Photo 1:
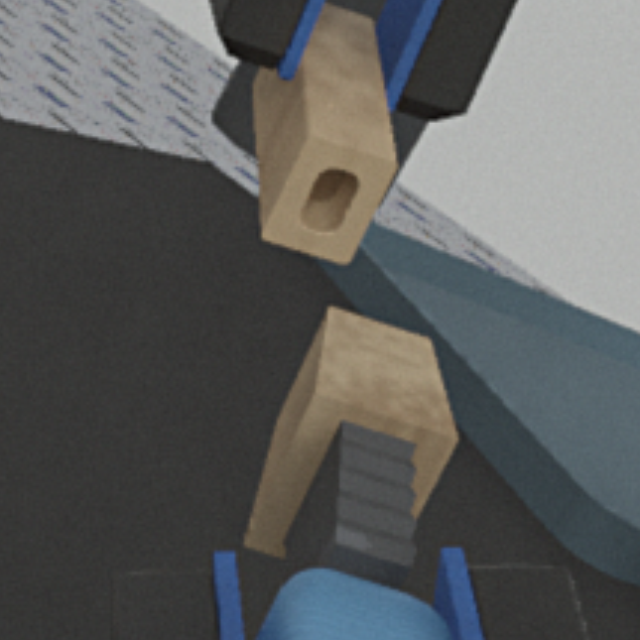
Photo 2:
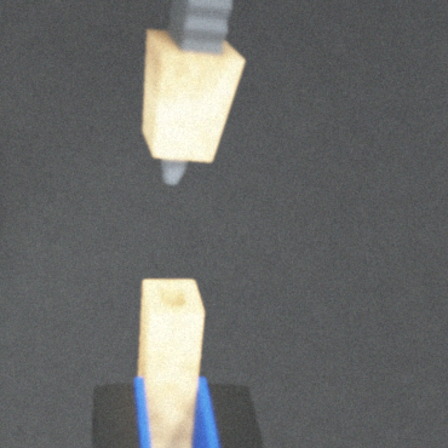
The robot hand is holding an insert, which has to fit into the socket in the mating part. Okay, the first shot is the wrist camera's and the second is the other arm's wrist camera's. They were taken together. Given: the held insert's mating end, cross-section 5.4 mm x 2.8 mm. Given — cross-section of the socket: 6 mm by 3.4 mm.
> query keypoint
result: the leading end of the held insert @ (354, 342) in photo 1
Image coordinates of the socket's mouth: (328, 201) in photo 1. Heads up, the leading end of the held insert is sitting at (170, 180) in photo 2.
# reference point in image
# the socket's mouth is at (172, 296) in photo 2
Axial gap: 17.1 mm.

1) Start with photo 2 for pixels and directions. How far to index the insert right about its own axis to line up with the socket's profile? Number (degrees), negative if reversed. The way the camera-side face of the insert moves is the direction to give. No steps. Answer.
-2

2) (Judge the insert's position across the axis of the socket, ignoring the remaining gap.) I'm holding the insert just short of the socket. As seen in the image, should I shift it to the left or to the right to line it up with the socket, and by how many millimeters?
To the right, 1.4 mm

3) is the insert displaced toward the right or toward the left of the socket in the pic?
toward the left

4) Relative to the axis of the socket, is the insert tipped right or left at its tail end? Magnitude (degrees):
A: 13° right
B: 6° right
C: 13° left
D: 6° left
B

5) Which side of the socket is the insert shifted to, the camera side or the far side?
The far side, 0.7 mm.
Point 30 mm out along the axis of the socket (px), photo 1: (355, 439)
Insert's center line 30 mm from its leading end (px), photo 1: (343, 614)
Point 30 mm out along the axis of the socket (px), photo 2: (186, 86)
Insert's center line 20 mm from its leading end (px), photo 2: (196, 27)
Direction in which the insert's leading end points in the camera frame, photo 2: [-0.10, 0.88, 0.46]
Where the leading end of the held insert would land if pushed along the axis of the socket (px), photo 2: (162, 293)
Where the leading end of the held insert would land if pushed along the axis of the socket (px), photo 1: (338, 215)

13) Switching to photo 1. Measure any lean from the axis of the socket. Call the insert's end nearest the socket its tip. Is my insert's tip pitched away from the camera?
Yes.
